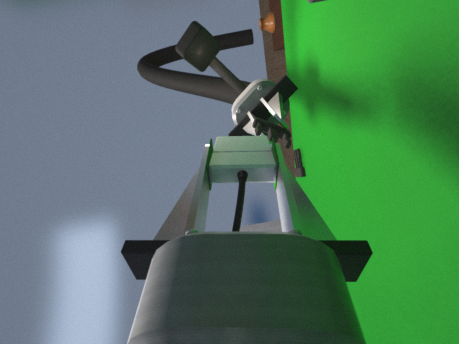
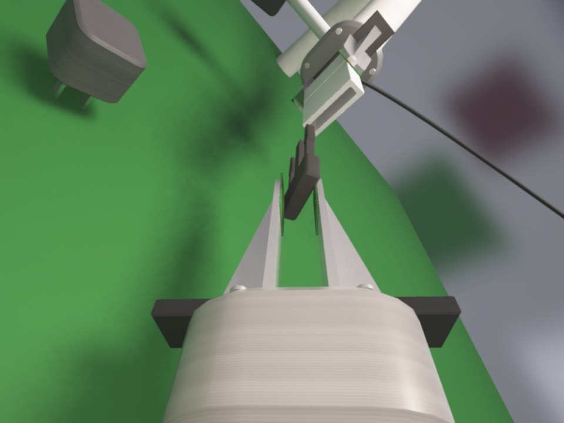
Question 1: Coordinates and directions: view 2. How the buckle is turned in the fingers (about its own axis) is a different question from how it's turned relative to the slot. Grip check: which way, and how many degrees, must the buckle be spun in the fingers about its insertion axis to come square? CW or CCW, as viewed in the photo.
CCW 21.7°

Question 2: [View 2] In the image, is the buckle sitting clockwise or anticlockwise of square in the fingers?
clockwise

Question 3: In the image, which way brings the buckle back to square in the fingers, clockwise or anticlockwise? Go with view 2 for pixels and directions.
anticlockwise

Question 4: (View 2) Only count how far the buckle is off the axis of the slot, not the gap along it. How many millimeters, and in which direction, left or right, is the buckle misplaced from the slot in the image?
17 mm, left

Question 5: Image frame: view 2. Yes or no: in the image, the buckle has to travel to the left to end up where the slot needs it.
No

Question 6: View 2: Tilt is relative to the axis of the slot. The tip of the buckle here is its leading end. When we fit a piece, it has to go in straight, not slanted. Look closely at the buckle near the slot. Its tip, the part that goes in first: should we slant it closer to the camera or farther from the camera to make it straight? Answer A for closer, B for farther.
B

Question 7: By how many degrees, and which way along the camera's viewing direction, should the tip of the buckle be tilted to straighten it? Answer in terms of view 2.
5.7° away from the camera

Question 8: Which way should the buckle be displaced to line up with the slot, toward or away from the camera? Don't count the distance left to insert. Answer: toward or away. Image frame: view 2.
toward

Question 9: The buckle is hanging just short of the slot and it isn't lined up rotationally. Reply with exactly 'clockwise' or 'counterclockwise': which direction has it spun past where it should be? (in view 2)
counterclockwise
